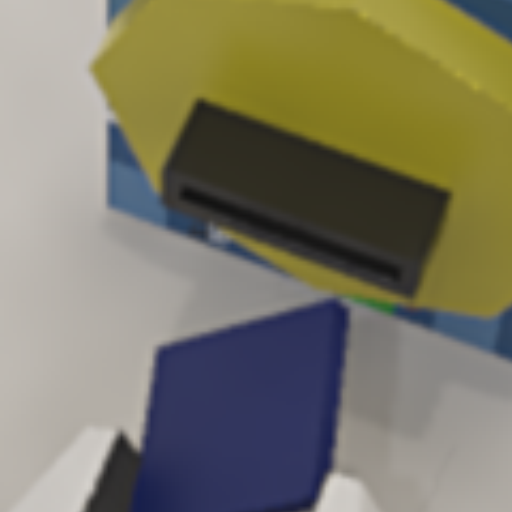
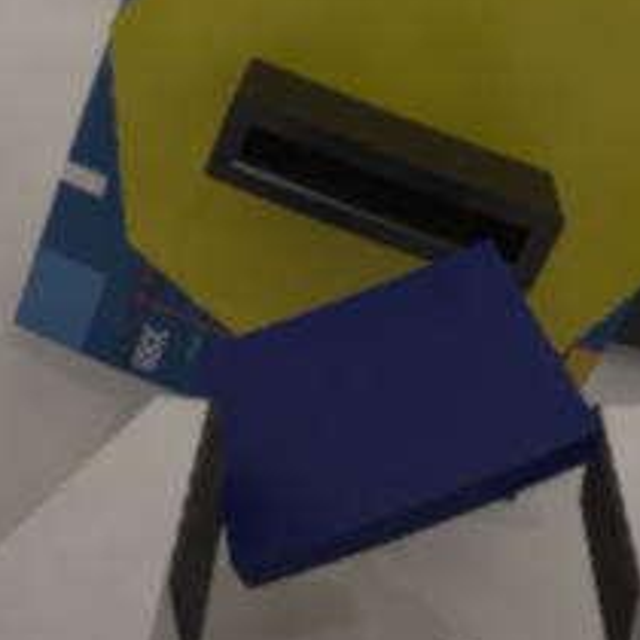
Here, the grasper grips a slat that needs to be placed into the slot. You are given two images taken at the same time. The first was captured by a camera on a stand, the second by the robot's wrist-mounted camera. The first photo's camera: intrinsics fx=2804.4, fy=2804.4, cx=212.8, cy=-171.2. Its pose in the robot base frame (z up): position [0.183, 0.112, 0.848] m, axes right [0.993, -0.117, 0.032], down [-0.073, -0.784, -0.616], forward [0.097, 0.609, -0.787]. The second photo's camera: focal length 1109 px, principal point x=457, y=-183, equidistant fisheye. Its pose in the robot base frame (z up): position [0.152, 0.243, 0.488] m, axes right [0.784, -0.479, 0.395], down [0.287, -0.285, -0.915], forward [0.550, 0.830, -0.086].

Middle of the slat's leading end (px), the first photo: x=251, y=327
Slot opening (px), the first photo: x=287, y=234
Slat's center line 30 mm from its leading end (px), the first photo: x=230, y=487
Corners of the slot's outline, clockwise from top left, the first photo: x=179, y=184, x=399, y=267, x=396, y=284, x=178, y=201
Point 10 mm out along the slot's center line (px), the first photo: x=266, y=281
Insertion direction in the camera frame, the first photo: [0.38, -0.72, 0.58]
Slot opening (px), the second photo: x=385, y=200
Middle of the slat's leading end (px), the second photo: x=349, y=309
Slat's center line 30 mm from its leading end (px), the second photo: x=407, y=473
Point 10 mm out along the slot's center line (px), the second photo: x=383, y=235
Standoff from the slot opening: 1.41 cm
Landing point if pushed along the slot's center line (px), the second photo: x=355, y=256
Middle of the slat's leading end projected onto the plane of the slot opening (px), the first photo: x=282, y=261

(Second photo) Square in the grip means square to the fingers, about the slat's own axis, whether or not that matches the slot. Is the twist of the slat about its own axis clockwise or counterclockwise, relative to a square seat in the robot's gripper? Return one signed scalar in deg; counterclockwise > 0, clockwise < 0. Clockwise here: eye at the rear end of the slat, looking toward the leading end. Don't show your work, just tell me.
18

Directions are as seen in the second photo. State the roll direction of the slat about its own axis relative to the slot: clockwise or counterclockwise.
Counterclockwise

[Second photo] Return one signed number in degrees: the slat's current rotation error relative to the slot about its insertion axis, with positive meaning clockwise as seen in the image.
-41

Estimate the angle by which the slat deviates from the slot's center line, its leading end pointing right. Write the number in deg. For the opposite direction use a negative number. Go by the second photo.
-15

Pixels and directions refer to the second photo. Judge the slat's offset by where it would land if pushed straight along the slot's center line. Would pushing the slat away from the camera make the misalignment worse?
Yes

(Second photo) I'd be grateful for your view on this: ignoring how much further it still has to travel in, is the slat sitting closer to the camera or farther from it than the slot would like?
farther

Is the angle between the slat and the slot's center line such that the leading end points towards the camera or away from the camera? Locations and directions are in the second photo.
Towards

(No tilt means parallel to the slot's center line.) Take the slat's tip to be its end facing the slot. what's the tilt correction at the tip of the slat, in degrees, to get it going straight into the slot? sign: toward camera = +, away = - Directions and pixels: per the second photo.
-4°

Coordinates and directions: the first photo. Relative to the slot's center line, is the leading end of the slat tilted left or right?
Left

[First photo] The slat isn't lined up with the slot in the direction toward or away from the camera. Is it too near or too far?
Too far
